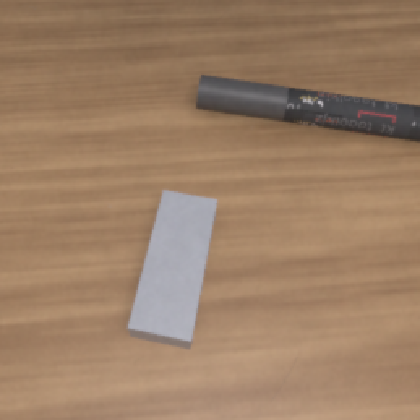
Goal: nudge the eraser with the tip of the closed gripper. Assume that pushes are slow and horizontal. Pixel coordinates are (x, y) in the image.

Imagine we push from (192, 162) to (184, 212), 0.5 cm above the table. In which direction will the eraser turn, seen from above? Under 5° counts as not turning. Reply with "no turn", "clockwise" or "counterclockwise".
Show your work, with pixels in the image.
In the image, it goes mostly down.
The center of mass is at (176, 264).
The push's line passes through the center of mass.
Pushing down, through the center of mass, slides it with almost no turn.
Answer: no turn
